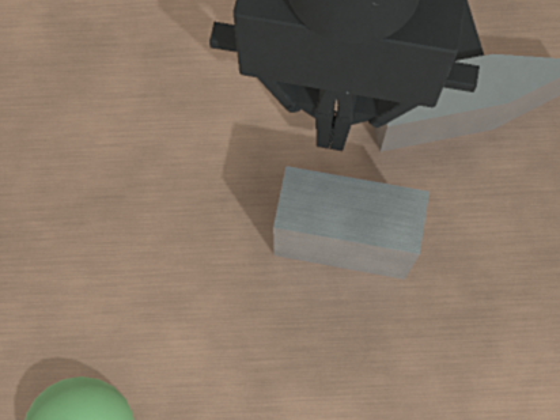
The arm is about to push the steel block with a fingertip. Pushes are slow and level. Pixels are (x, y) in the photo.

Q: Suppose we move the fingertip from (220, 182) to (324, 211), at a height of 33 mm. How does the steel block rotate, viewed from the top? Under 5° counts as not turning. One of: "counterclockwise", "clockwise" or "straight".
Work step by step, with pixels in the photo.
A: In the photo, it goes mostly right.
The center of mass is at (347, 225). Projected to the push's height, it's at (349, 217).
The push's line passes through the center of mass.
Pushing right, through the center of mass, slides it with almost no turn.
Answer: straight
